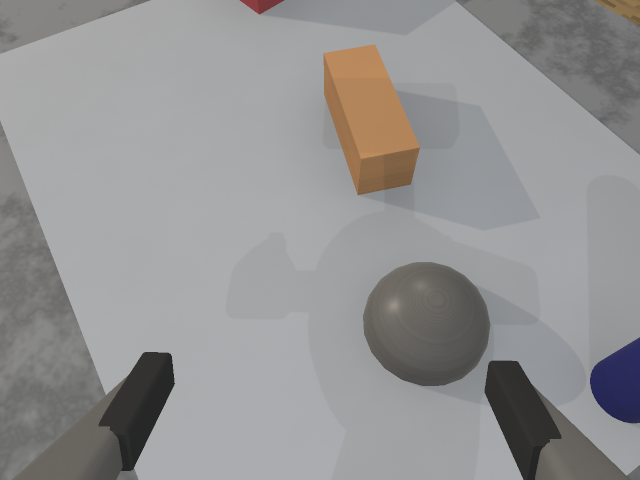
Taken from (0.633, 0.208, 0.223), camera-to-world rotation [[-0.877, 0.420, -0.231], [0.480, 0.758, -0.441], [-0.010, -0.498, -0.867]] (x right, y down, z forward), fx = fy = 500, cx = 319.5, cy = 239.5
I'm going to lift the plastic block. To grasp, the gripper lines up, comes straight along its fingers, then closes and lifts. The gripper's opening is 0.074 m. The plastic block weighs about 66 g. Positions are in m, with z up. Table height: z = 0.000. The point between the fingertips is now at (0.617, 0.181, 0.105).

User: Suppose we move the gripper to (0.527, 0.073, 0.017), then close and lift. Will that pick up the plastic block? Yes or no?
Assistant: Yes
